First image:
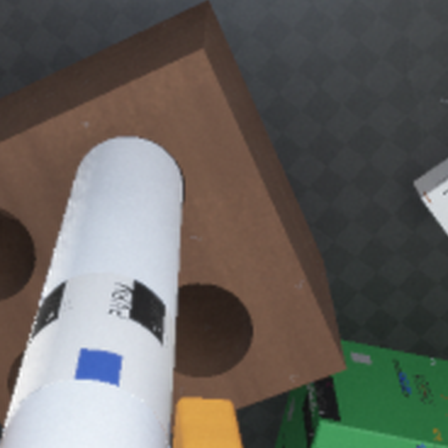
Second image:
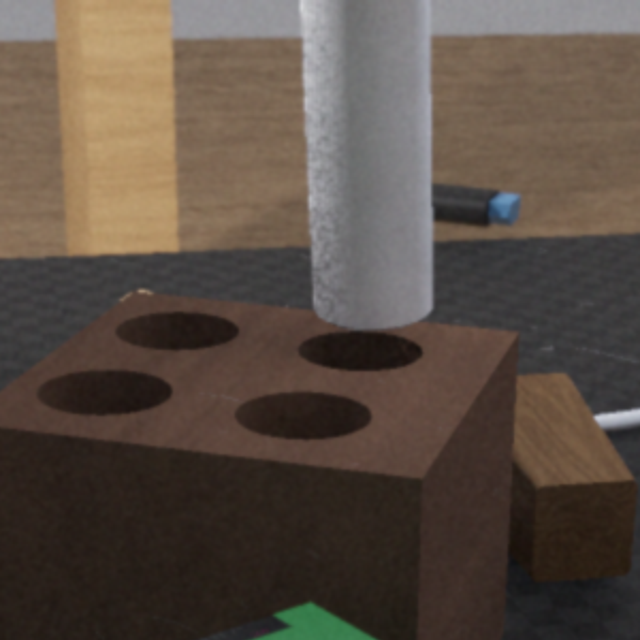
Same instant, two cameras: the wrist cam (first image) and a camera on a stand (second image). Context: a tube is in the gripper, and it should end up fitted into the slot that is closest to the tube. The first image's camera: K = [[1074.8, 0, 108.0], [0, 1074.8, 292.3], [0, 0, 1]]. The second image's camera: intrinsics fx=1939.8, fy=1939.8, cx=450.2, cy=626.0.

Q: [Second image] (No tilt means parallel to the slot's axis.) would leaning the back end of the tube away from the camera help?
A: yes
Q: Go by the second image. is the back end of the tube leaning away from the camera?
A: no
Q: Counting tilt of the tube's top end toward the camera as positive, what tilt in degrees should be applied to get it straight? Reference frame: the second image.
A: -4°
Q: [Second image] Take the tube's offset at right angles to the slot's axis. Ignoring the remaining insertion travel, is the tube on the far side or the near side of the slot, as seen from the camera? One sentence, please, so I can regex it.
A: It is on the far side.
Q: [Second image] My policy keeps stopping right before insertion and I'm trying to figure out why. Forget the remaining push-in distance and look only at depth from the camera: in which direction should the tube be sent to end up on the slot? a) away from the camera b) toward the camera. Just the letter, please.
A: b
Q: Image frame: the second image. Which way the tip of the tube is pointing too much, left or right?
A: It points too much to the right.
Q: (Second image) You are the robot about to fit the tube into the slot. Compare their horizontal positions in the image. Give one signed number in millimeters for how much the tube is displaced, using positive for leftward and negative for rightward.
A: -3 mm
